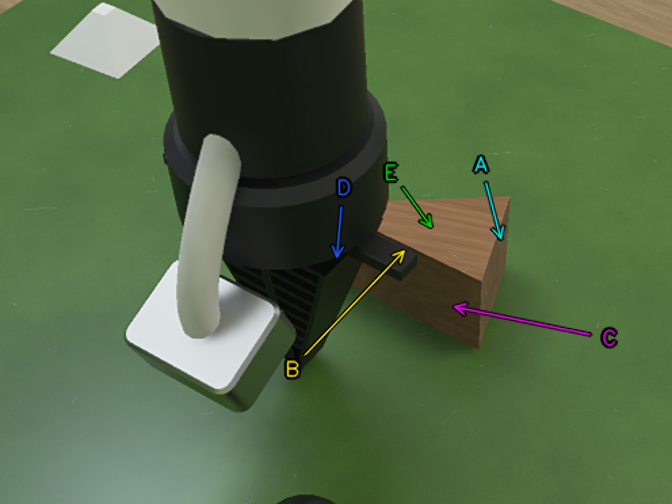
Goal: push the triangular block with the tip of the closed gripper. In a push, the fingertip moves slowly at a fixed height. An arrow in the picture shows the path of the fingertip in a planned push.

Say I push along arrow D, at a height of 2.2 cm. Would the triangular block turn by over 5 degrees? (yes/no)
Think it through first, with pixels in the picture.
The push goes from [341, 206] to [336, 257].
In the picture, it goes mostly down.
The center of mass is at [436, 261].
The push's line passes left of the center of mass.
Pushing down, left of the center of mass, turns it counterclockwise.
Answer: yes
